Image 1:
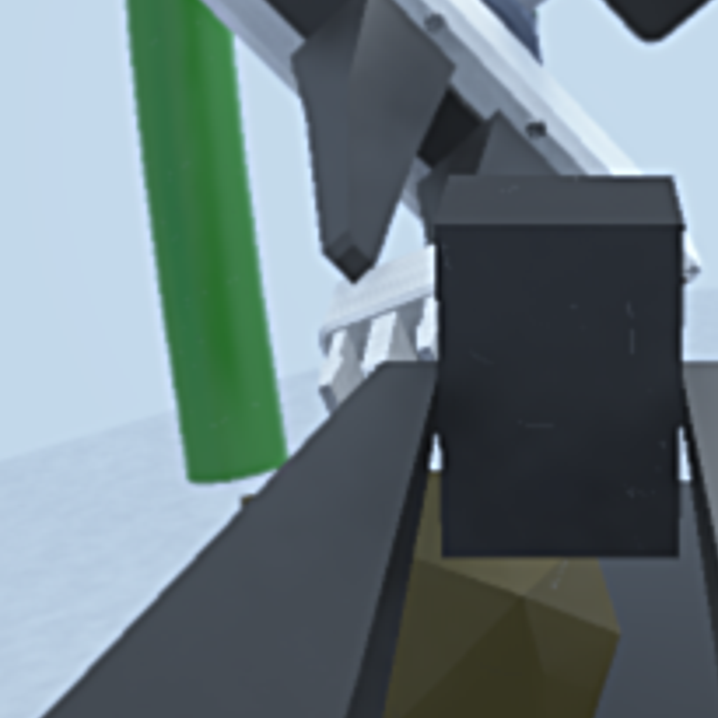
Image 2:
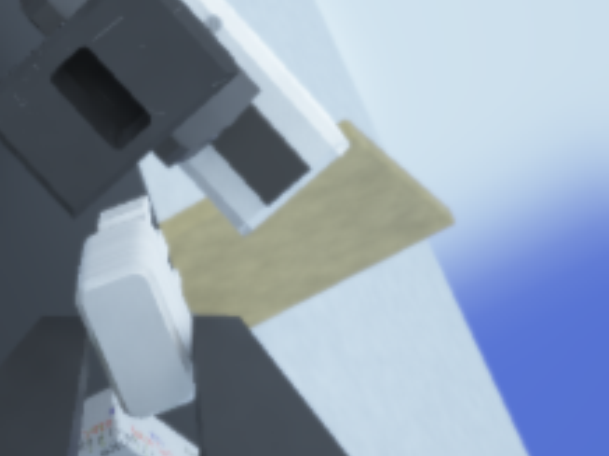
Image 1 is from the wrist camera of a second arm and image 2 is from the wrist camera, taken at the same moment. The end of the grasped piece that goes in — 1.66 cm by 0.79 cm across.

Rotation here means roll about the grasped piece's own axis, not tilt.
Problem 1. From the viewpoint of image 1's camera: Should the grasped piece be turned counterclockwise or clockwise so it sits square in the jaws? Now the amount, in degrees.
Counterclockwise, 21°

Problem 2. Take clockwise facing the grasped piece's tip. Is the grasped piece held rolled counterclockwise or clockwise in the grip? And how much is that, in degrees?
Clockwise, 21°

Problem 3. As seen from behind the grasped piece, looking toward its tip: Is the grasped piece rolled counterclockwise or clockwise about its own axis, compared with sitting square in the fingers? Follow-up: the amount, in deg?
Counterclockwise, 21°
